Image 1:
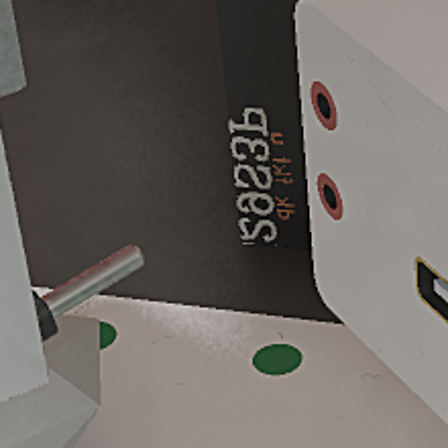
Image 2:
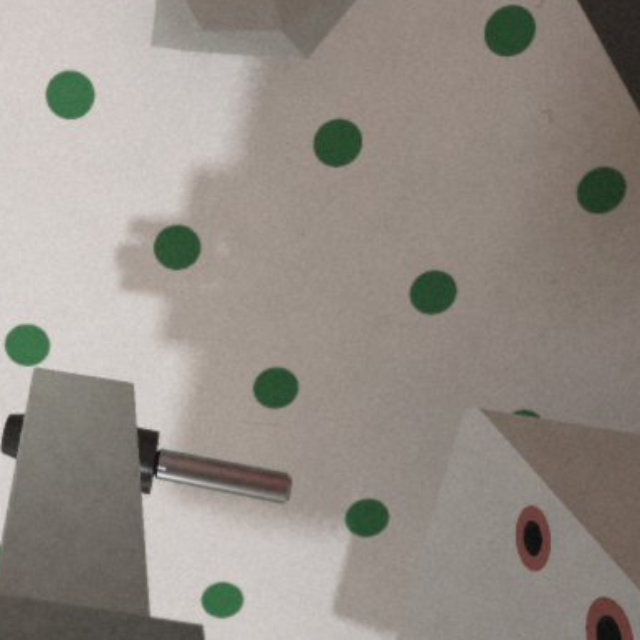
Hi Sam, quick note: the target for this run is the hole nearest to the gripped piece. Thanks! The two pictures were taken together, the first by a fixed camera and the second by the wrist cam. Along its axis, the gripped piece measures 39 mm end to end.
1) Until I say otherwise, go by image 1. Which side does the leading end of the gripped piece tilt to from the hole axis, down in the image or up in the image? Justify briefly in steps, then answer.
Leading end at (139, 253)
10 mm back along its center line: (86, 284)
If it were straight, that would be at (82, 274)
The difference has a component of 11.0 px down in the image
At about 6.4 px/mm, that's 11.0 / 6.4 = 1.7 mm
Its rear end leans asin(1.7 / 10) = 10° that way, so its leading end points up in the image
Final answer: Up

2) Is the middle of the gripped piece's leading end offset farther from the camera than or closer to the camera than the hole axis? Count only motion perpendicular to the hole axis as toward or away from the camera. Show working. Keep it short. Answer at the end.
Image 1: leading end at (139, 253), hole at (330, 196)
Image 2: leading end at (290, 489), hole at (532, 538)
Let g be the gap along the axis, d the offset away from image 1's camera, and s the offset downward in image 1
s ≈ -2.4 mm
In image 1 it looks 31.6 mm out along the axis: 0.92 g + 0.4 d = 31.6
In image 2 it looks -1.3 mm across the axis (down is positive): -0.99 d + 0.1 s = -1.3
Solving: g = 33.9 mm, d = 1.1 mm
Final answer: Farther

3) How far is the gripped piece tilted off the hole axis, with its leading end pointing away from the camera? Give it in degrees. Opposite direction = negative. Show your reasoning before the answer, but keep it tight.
If it were straight, the gripped piece would be seen about 72° from end-on
It's seen about 76° from end-on
Its rear end leans 76 - 72 = 4° farther from the camera, so its leading end points closer to the camera
Final answer: -4
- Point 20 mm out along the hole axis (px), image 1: (224, 236)
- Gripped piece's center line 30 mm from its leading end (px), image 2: (68, 445)
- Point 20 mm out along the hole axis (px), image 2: (387, 515)
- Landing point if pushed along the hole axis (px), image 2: (542, 529)
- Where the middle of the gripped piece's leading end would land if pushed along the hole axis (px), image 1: (322, 183)
